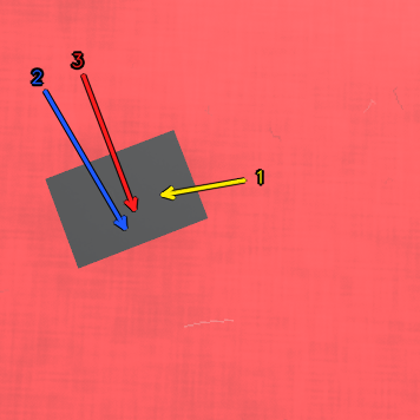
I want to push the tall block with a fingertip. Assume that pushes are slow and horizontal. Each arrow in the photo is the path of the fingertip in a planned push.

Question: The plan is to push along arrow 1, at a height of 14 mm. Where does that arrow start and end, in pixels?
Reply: From (244, 180) to (163, 194)

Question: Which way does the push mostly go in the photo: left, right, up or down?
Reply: left

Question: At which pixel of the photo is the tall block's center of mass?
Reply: (135, 198)

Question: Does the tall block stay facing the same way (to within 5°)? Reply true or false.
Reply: true
